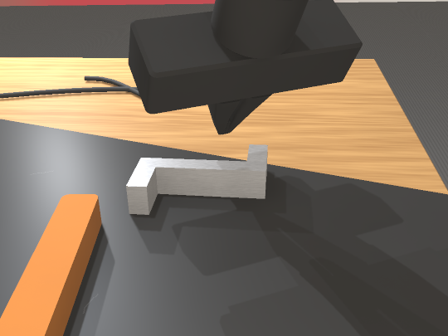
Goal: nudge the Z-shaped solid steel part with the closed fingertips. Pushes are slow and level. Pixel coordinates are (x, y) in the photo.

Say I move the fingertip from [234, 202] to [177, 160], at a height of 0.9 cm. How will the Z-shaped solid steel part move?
It slides, and turns counterclockwise by about 35° (seen from above).
